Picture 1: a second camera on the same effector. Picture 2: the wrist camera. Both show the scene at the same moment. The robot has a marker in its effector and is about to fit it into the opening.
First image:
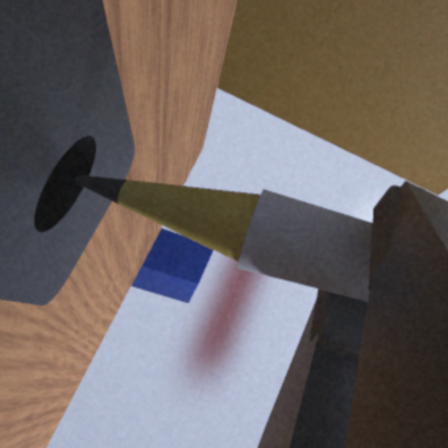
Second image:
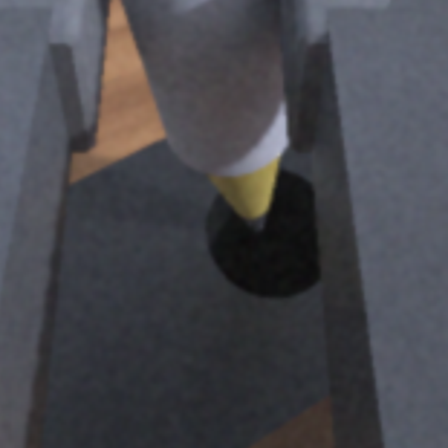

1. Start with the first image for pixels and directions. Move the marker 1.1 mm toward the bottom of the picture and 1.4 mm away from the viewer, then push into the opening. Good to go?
No. Tilt the marker's rear end 5.0 deg toward the bottom of the picture and 6.2 deg away from the viewer, pivoting on its leading end. Then make that move, and slide it straight in.
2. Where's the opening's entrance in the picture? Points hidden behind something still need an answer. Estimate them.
(67, 183)
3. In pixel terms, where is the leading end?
(77, 179)
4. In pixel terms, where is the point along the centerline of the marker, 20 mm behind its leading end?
(213, 217)
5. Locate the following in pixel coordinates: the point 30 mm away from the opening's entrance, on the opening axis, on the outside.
(256, 251)
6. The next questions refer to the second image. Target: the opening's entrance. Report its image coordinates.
(271, 229)
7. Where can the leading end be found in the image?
(257, 225)
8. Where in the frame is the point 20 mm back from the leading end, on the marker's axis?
(237, 142)
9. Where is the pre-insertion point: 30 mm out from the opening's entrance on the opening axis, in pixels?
(285, 95)
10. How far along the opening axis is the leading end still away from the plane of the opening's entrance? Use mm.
1.3 mm
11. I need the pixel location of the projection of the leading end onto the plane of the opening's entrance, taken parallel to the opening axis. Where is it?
(256, 230)
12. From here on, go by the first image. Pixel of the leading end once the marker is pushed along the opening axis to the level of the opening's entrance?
(68, 175)
